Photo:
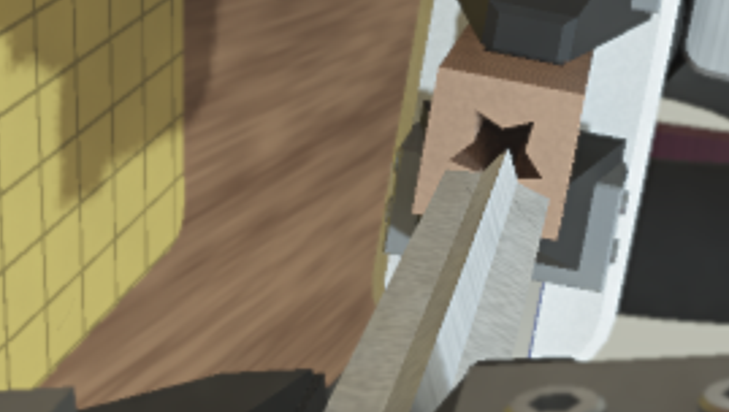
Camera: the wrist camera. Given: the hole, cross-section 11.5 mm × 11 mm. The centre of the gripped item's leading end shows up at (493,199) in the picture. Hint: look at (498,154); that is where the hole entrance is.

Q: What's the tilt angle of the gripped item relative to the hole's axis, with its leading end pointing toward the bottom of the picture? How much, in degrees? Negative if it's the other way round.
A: 0.0

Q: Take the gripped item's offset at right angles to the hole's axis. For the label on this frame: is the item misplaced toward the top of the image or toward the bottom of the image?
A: Top

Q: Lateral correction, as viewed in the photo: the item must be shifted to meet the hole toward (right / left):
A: Left

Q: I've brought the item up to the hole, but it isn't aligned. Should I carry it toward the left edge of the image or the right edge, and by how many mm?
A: The left edge, 2.3 mm

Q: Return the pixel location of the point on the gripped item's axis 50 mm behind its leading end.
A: (429,376)

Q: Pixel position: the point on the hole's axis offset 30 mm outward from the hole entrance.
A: (471,223)

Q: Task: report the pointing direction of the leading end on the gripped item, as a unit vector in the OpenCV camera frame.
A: [-0.03, -0.19, 0.98]

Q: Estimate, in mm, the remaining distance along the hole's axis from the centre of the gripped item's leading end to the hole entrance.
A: Hard to tell when looking along the axis: probably 16 to 37 mm. A side view would settle it.

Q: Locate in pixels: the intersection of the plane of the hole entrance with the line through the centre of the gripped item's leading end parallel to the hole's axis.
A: (516,136)

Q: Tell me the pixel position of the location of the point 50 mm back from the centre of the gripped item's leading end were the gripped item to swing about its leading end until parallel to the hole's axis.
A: (429,376)

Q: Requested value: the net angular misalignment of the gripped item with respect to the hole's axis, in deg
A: 0.0 degrees
